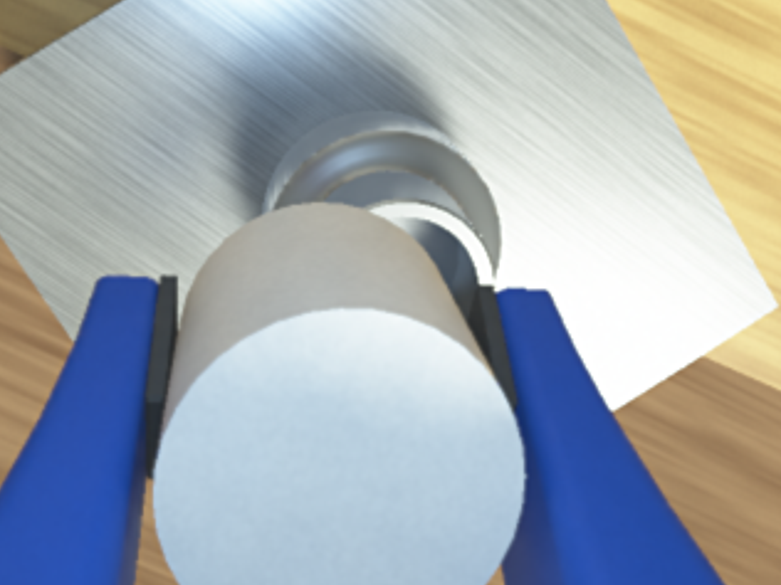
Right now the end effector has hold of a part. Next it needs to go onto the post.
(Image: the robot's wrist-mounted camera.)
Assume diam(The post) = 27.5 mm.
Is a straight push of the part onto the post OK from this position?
No. Move the part 11.8 mm right and 9.8 mm away from the camera. Then push it straight on.
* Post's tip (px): [402, 293]
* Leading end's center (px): [317, 335]
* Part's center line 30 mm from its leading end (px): [341, 484]
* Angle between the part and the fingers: 31°
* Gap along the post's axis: 27.3 mm
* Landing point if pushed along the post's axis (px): [304, 253]
